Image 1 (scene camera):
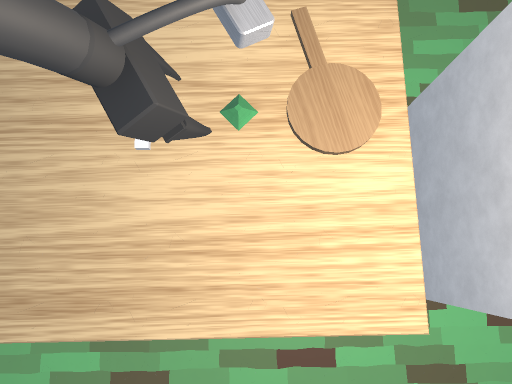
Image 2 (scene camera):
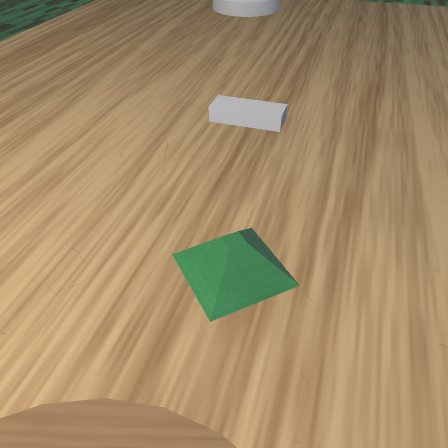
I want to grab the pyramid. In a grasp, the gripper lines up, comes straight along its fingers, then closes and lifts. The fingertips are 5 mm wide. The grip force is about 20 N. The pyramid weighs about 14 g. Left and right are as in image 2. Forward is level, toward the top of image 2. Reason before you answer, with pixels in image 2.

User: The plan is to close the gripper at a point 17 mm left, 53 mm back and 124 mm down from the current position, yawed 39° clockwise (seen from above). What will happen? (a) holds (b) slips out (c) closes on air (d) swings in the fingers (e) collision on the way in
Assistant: Open fingertips: (83, 223) and (212, 273)
Their height above the table: 8 mm
Way in: a finger hits the pyramid at (228, 252).
Answer: e
